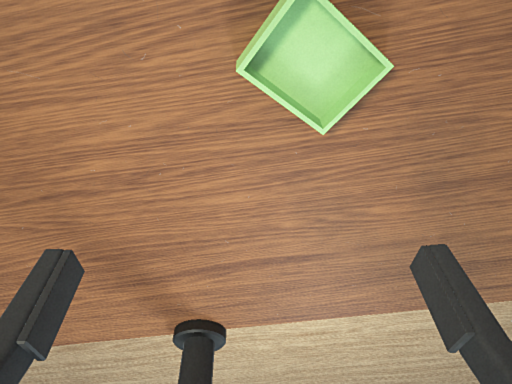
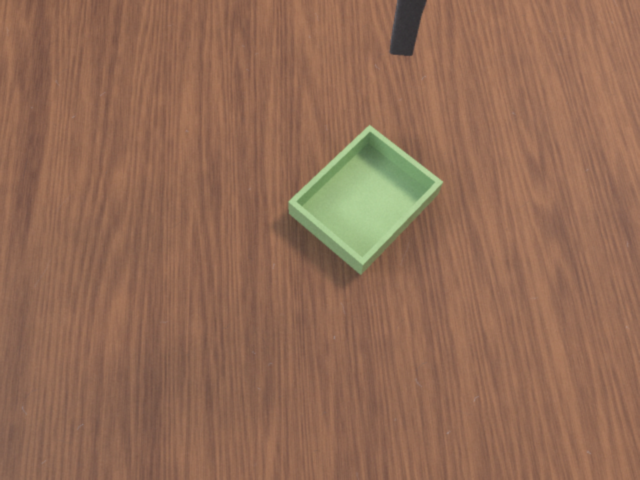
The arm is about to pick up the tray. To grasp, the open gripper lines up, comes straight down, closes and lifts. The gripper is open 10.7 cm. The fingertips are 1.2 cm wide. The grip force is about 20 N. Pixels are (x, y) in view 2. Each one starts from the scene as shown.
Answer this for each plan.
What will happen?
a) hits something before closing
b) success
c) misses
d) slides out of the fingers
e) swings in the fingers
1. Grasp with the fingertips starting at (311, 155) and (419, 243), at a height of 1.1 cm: b
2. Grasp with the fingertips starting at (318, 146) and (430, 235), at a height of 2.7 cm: c
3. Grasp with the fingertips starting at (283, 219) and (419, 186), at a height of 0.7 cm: a
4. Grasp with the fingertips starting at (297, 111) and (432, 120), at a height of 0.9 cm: c
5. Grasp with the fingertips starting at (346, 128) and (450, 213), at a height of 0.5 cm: b
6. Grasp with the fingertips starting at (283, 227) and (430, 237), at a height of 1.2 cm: d
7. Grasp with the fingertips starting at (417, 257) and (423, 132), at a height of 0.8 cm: d
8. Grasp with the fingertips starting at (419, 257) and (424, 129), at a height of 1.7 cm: d
